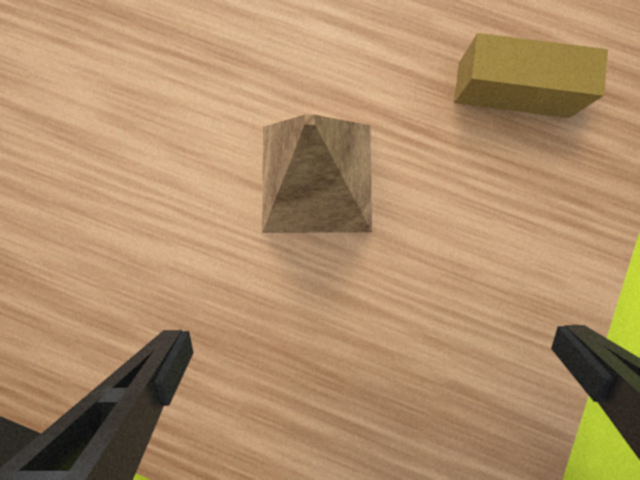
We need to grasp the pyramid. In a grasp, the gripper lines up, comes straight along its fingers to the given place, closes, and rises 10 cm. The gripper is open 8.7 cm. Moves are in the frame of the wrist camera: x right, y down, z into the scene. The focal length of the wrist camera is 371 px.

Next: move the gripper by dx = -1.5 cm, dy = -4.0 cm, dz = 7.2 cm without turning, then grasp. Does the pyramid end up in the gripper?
Yes.

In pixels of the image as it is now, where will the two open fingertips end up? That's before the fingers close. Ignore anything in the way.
(214, 204) and (414, 200)

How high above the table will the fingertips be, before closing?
1.8 cm
